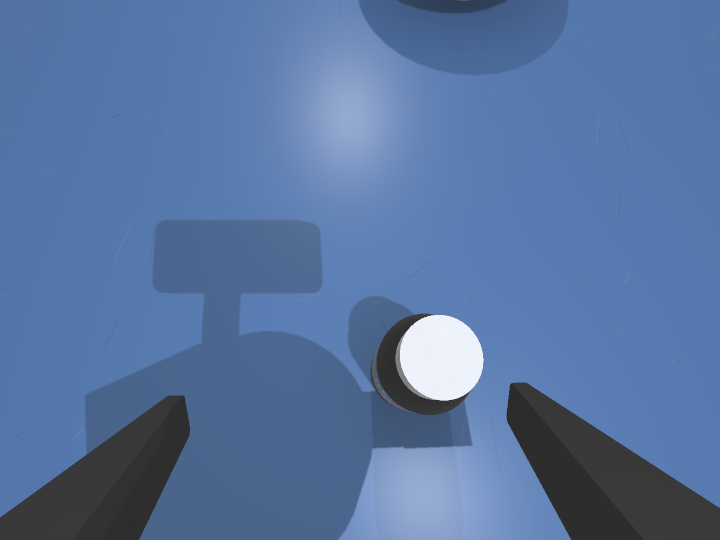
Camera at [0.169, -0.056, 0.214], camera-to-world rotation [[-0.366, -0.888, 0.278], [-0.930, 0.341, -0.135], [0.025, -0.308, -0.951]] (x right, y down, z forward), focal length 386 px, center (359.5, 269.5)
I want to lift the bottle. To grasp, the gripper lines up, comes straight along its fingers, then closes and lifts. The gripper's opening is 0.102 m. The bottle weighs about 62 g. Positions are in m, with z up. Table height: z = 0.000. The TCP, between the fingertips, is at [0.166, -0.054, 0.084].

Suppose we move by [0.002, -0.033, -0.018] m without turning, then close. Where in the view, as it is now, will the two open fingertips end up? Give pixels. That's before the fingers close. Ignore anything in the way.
[293, 370] and [563, 360]

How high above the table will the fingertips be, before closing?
0.067 m

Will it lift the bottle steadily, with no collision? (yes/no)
yes
